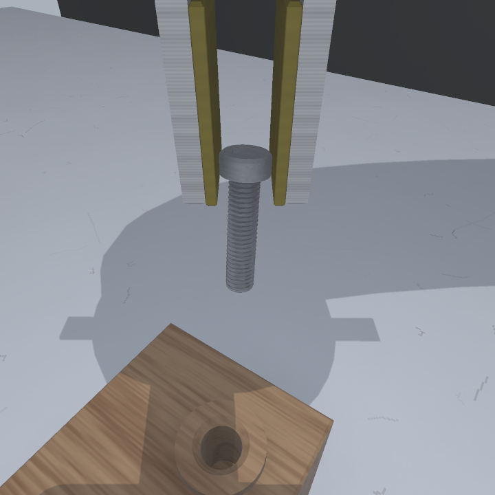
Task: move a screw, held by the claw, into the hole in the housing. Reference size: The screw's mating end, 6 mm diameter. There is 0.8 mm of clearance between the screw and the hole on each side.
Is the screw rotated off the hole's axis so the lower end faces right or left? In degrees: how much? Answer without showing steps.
Left, 2°
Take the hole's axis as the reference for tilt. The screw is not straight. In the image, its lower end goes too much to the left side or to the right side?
left
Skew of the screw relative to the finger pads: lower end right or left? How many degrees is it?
Left, 3°
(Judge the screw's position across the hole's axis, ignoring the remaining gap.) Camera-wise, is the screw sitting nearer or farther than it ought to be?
farther
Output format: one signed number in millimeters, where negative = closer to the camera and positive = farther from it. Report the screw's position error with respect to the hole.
28
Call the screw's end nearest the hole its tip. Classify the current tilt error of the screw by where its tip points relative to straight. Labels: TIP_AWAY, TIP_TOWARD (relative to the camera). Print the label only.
TIP_TOWARD
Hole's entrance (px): [221, 443]
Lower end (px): [239, 284]
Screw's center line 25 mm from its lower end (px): [245, 173]
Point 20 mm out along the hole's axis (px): [216, 383]
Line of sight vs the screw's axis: 53°
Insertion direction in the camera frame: [-0.01, 0.77, 0.64]
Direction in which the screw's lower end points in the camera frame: [-0.05, 0.85, 0.53]
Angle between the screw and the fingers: 12°
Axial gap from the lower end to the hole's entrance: 12 mm
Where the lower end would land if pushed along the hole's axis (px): [239, 320]
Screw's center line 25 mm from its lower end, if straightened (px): [239, 181]
